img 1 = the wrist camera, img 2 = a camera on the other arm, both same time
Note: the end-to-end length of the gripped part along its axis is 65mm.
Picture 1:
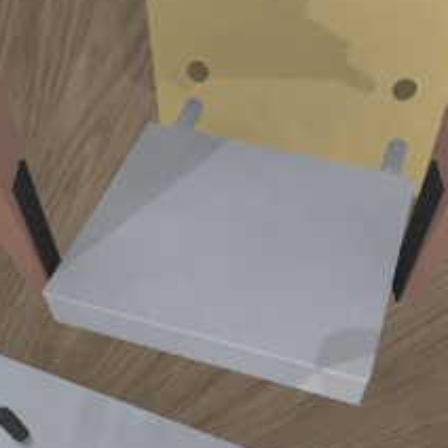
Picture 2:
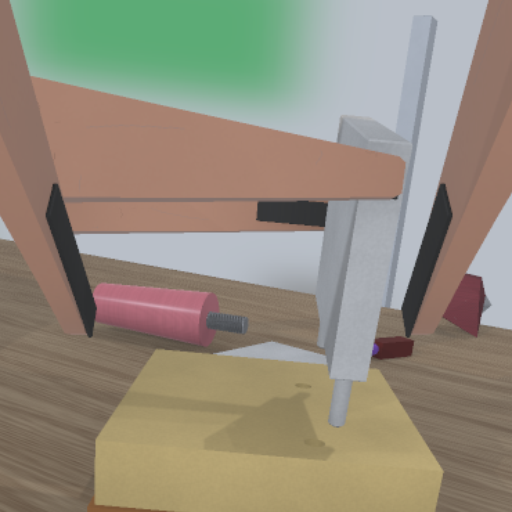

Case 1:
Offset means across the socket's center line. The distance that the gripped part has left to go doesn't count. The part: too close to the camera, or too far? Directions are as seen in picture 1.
Too far

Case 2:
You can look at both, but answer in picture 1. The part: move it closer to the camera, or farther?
Closer

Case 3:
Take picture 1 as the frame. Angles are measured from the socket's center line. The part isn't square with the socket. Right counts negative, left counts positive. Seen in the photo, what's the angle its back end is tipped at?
10°

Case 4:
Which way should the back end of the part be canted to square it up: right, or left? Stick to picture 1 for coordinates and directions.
It should be canted right.

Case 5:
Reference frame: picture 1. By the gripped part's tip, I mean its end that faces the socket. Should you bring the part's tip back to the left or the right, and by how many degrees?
The left, 10°
